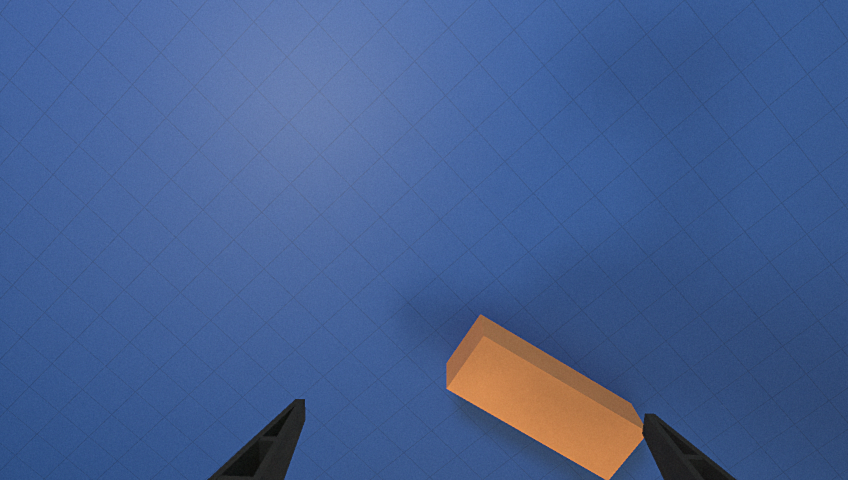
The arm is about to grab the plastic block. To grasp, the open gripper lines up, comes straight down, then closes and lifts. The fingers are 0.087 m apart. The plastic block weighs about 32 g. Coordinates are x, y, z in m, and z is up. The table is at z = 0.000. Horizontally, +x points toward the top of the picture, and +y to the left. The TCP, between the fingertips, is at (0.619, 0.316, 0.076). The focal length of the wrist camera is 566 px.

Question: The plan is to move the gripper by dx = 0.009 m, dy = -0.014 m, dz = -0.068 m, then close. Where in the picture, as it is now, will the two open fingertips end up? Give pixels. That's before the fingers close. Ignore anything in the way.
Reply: (384, 288) and (622, 296)

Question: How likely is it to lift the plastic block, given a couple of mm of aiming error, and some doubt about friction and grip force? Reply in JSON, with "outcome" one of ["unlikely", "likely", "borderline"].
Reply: {"outcome": "unlikely"}

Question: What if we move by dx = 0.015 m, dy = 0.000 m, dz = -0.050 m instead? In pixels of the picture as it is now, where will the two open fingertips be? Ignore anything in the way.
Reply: (338, 289) and (597, 298)

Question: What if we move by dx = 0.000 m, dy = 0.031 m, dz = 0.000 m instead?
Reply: (188, 407) and (522, 421)
